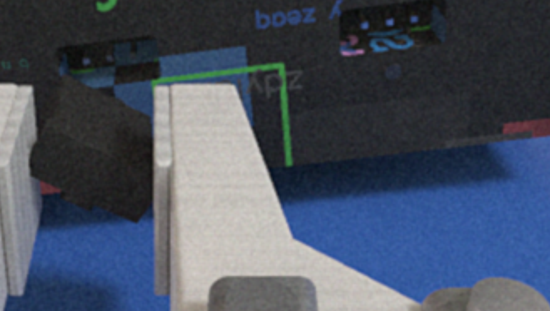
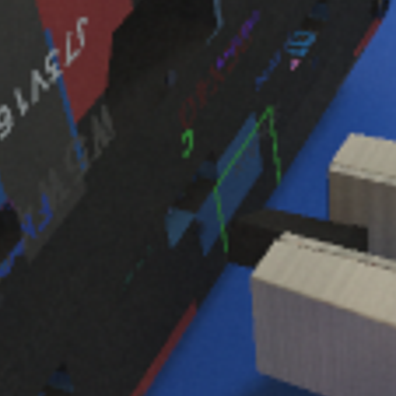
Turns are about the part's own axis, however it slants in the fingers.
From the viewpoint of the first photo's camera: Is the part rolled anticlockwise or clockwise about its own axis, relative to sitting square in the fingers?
clockwise
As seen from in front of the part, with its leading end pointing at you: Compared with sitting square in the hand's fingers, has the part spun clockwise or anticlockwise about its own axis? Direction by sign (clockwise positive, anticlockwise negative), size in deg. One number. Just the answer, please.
-30
